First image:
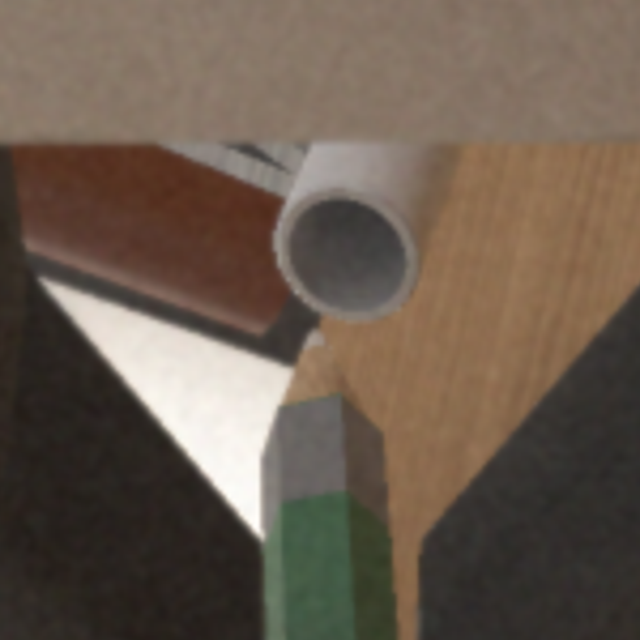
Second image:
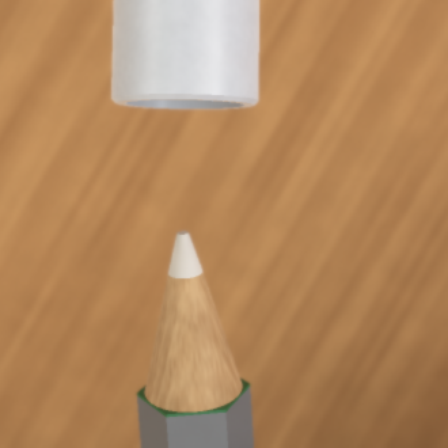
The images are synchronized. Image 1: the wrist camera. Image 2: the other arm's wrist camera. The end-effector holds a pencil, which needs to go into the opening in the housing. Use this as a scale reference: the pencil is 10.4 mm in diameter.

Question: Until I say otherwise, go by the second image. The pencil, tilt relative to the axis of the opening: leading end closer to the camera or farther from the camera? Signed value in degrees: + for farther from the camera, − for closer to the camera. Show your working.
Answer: If it were straight, the pencil would be seen about 93° from end-on
It's seen about 108° from end-on
Its back end leans 108 - 93 = 15° farther from the camera, so its leading end points closer to the camera
Answer: -15

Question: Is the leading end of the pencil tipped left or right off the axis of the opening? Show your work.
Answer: Leading end at (182, 232)
10 mm back along its center line: (190, 339)
If it were straight, that would be at (180, 348)
The difference has a component of 9.3 px right
At about 11.24 px/mm, that's 9.3 / 11.24 = 0.8 mm
Its back end leans asin(0.8 / 10) = 5° that way, so its leading end points left
Answer: left
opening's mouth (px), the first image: (347, 256)
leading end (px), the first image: (315, 335)
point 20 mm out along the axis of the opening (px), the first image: (290, 397)
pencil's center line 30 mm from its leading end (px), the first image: (327, 574)
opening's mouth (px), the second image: (184, 104)
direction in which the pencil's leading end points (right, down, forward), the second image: [-0.07, -0.99, -0.13]
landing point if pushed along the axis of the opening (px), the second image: (184, 104)
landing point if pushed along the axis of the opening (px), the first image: (347, 256)

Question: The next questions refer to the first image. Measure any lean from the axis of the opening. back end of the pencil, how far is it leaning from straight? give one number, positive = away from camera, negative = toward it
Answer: -6°

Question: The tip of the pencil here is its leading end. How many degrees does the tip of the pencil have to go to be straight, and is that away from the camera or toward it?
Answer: 6°, toward the camera
